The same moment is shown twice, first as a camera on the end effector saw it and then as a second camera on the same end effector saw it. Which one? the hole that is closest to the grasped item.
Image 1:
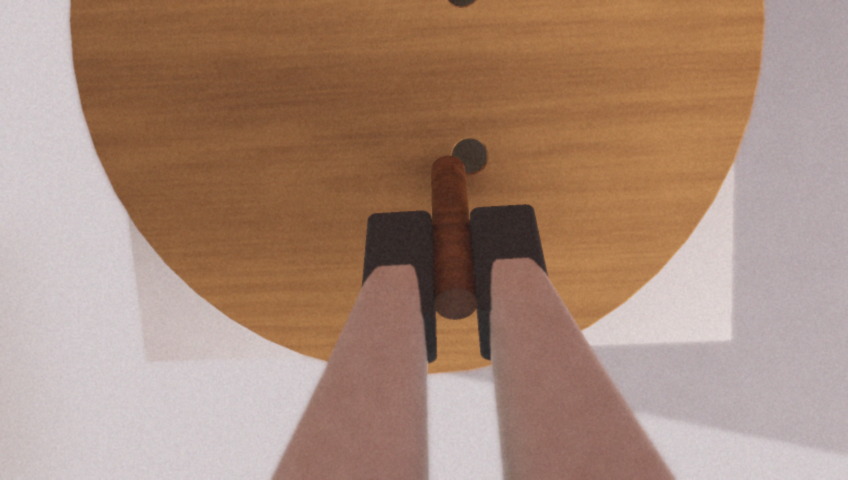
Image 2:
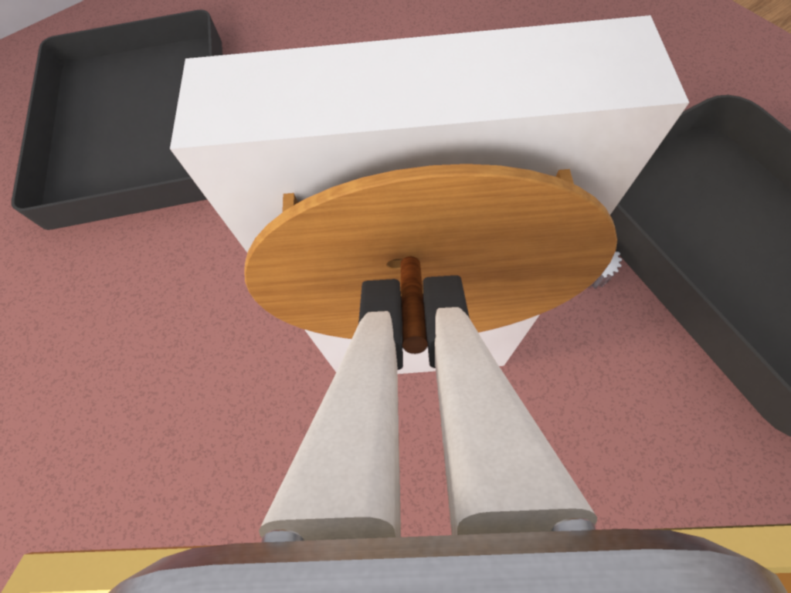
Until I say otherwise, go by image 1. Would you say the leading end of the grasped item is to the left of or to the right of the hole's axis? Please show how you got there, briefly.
Tip at (447, 170), hole at (469, 156)
Gap along the axis ≈ 1.6 mm
Pushed straight in, it lands at (448, 169)
Its miss has a component of 21.2 px left
Scale that way ≈ 5.7 px/mm
Offset = 21.2 / 5.7 = 3.7 mm
So: left
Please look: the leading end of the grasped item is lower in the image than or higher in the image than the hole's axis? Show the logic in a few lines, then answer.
Tip at (447, 170), hole at (469, 156)
Gap along the axis ≈ 1.6 mm
Pushed straight in, it lands at (448, 169)
Its miss has a component of 13.4 px toward the bottom of the picture
Scale that way ≈ 5.71 px/mm
Offset = 13.4 / 5.71 = 2.3 mm
So: lower
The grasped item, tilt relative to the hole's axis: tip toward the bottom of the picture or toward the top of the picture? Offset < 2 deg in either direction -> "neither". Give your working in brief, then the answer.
Tip at (447, 170)
30 mm back along its center line: (454, 286)
If it were straight, that would be at (442, 189)
The difference has a component of 100.9 px toward the bottom of the picture
At about 7.12 px/mm, that's 100.9 / 7.12 = 14.2 mm
Its back end leans asin(14.2 / 30) = 28° that way, so its tip points toward the top of the picture
So: up
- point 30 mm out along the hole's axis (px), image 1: (470, 171)
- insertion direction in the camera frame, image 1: [0.05, -0.18, 0.98]
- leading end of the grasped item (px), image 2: (410, 264)
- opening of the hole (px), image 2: (397, 264)
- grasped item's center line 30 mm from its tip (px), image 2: (414, 334)
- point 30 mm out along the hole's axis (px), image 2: (404, 360)
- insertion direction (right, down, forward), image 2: [-0.07, -0.92, 0.39]
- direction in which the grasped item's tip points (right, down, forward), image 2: [-0.01, -0.62, 0.78]
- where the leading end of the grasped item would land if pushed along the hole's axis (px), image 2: (409, 259)
